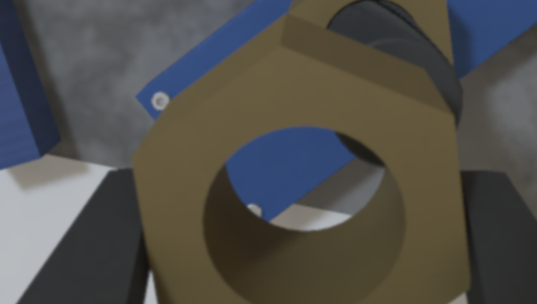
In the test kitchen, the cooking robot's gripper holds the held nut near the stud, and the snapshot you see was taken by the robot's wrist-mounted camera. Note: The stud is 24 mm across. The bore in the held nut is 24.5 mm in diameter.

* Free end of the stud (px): [396, 105]
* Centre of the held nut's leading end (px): [306, 154]
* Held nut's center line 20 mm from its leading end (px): [304, 222]
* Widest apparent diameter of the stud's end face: 128 px
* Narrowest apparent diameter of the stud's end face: 124 px
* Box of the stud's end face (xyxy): [332, 42, 459, 167]
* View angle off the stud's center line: 18 deg
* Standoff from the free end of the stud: 11.6 mm
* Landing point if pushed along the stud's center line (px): [307, 129]

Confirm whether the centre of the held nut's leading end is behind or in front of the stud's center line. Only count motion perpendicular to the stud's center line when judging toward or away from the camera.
Behind

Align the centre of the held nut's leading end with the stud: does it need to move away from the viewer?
No

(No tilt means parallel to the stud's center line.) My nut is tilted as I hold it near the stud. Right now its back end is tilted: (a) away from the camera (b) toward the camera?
a

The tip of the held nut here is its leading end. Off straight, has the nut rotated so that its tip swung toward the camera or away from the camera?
Toward the camera
